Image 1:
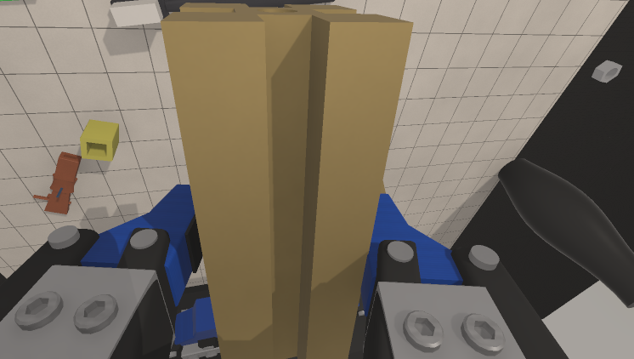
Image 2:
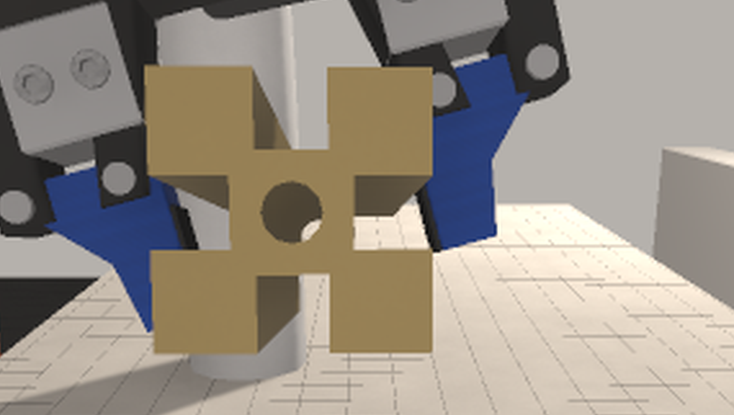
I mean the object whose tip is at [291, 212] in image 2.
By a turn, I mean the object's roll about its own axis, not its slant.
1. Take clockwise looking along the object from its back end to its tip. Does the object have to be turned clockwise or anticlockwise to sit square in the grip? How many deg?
15° clockwise

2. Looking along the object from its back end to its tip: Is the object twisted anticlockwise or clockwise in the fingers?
anticlockwise

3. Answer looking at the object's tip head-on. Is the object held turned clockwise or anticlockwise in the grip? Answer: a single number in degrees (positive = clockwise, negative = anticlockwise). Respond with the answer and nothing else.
15

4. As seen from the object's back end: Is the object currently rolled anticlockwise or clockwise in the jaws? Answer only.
anticlockwise
